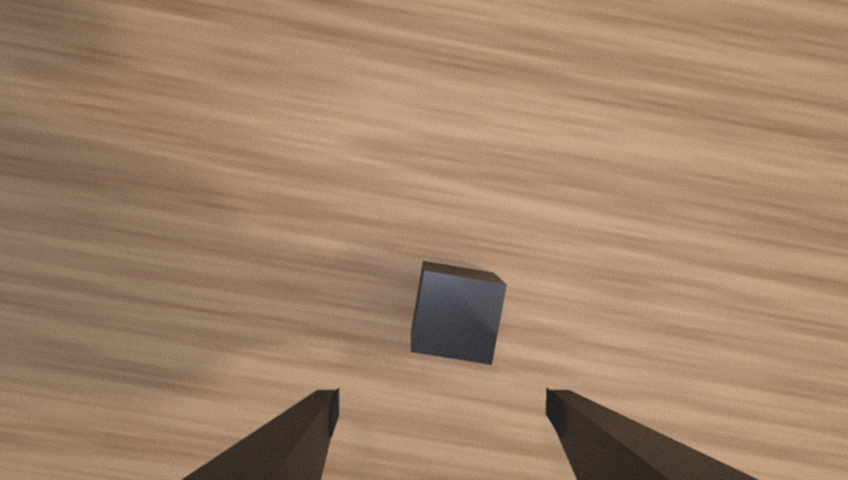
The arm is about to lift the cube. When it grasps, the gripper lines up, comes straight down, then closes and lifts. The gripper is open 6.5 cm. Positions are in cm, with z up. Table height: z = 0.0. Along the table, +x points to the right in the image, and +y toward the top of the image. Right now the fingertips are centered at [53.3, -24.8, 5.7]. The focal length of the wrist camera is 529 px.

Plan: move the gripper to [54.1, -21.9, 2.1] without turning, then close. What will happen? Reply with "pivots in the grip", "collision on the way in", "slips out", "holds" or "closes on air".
holds

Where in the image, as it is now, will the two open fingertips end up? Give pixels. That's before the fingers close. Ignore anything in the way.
[371, 288] and [543, 289]

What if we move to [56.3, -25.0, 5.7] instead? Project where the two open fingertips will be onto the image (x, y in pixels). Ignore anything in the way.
[435, 406] and [639, 406]
